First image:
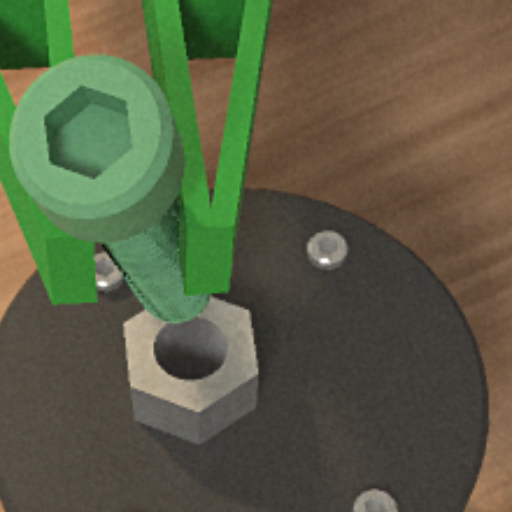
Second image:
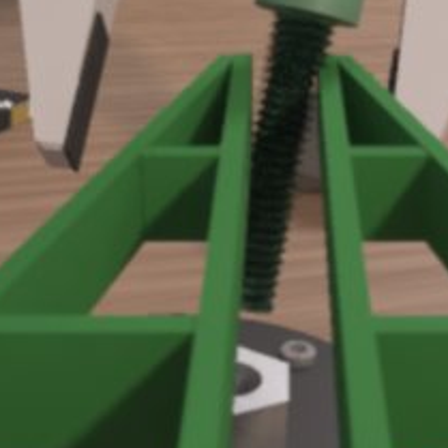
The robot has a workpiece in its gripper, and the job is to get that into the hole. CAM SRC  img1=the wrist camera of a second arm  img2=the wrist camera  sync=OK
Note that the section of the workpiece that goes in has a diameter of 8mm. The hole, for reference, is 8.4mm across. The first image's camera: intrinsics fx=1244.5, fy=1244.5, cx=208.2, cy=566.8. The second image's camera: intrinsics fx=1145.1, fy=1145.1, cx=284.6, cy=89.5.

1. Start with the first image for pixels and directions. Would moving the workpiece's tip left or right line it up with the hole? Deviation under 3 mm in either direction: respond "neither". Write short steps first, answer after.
Leading end at (176, 287), hole at (190, 348)
Gap along the axis ≈ 10.1 mm
Pushed straight in, it lands at (179, 340)
Its miss has a component of 11.0 px left
Scale that way ≈ 8.86 px/mm
Offset = 11.0 / 8.86 = 1.2 mm
Answer: neither
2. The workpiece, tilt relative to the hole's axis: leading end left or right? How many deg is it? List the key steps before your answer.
Leading end at (176, 287)
30 mm back along its center line: (117, 184)
If it were straight, that would be at (166, 76)
The difference has a component of 52.4 px left
At about 12.14 px/mm, that's 52.4 / 12.14 = 4.3 mm
Its back end leans asin(4.3 / 30) = 8° that way, so its leading end points right
Answer: Right, 8 deg
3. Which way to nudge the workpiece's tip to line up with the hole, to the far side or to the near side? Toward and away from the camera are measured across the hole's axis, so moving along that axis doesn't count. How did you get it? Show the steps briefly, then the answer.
The first image: leading end at (176, 287), hole at (190, 348)
The second image: leading end at (240, 305), hole at (227, 378)
Let g be the gap along the axis, d the offset away from the first image's camera, and s the offset to the right in the first image
s ≈ -1.2 mm
In the first image it looks 6.3 mm out along the axis: 0.53 g + 0.85 d + 0.01 s = 6.3
In the second image it looks 8.1 mm out along the axis: 0.86 g - 0.5 d + 0.05 s = 8.1
Solving: g = 10.1 mm, d = 1.1 mm
Answer: Near side
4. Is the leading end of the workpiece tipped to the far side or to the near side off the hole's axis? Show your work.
Leading end at (176, 287)
30 mm back along its center line: (117, 184)
If it were straight, that would be at (166, 76)
The difference has a component of 90.6 px to the near side
At about 9.63 px/mm, that's 90.6 / 9.63 = 9.4 mm
Its back end leans asin(9.4 / 30) = 18° that way, so its leading end points to the far side
Answer: Far side
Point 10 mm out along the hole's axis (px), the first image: (188, 296)
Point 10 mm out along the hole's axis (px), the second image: (230, 301)
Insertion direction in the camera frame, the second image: [-0.06, 0.96, 0.28]
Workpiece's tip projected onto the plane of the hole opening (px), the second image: (236, 384)
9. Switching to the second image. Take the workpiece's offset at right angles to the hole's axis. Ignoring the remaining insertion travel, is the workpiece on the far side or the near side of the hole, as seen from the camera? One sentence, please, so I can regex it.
It is on the near side.
